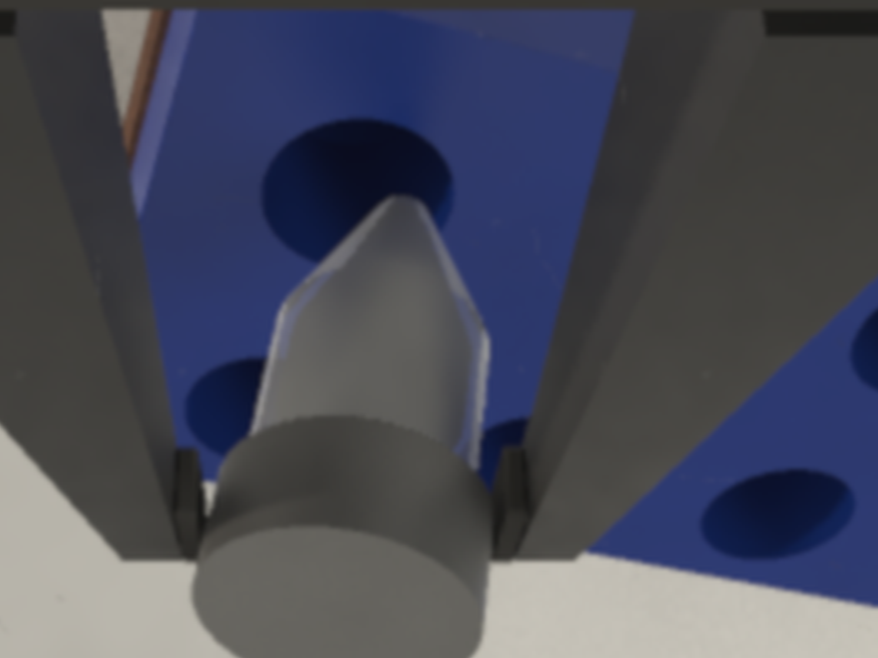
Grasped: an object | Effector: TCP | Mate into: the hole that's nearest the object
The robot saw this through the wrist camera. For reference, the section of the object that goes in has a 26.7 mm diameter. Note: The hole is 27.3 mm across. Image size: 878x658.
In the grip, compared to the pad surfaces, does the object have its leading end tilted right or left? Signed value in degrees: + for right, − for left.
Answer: 8
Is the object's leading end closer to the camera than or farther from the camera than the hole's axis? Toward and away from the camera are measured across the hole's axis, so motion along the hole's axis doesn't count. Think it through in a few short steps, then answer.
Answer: Leading end at [403, 216], hole at [357, 198]
Gap along the axis ≈ 8.7 mm
Pushed straight in, it lands at [401, 173]
Its miss has a component of 22.2 px closer to the camera
Scale that way ≈ 5.64 px/mm
Offset = 22.2 / 5.64 = 3.9 mm
Answer: Closer
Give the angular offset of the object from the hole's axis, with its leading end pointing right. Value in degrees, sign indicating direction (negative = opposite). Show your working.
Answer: Leading end at [403, 216]
50 mm back along its center line: [354, 507]
If it were straight, that would be at [418, 510]
The difference has a component of 64.3 px left
At about 8.74 px/mm, that's 64.3 / 8.74 = 7.4 mm
Its rear end leans asin(7.4 / 50) = 9° that way, so its leading end points right
Answer: 9
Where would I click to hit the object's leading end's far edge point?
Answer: [403, 235]
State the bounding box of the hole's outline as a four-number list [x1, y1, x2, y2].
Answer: [261, 118, 454, 269]
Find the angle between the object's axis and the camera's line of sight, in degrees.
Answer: 41 degrees
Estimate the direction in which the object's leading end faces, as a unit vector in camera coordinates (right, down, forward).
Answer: [0.15, -0.80, 0.59]
